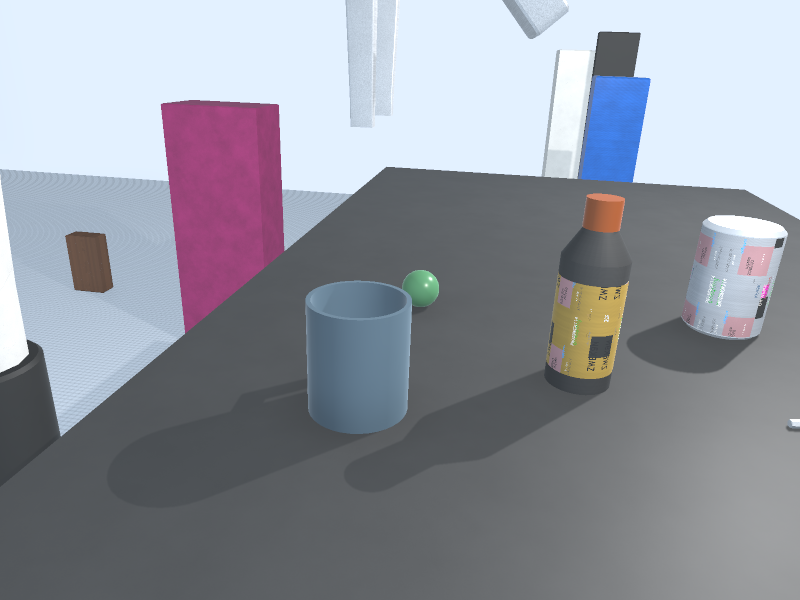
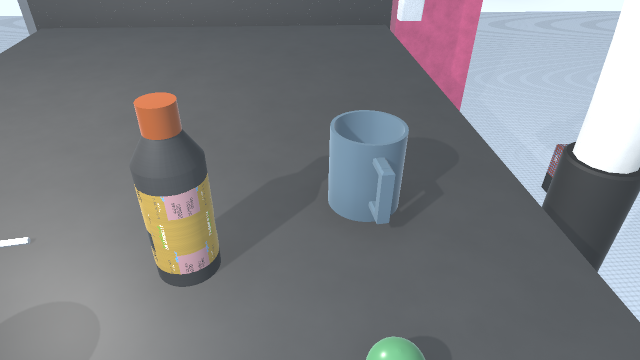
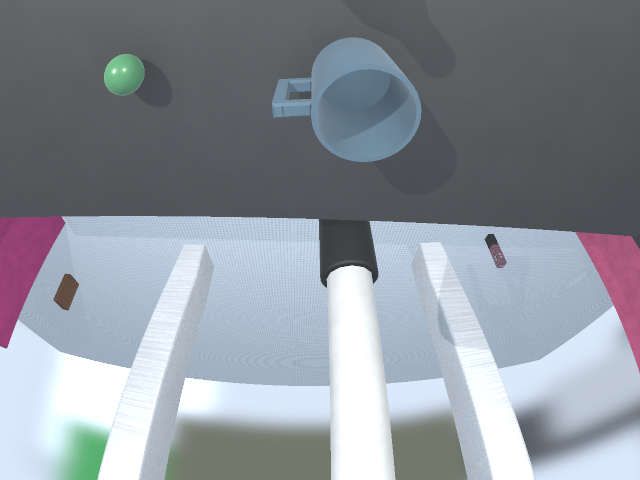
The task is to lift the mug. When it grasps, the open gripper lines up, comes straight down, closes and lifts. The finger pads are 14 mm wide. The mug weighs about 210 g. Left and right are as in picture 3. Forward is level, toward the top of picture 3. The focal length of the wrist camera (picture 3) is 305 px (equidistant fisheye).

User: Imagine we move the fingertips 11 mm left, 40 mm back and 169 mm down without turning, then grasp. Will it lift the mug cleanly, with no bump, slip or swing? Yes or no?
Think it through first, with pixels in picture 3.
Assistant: Open fingertips: [255, 130] and [344, 129]
Their height above the table: 38 mm
Way in: a finger hits the mug at [350, 155].
Answer: No
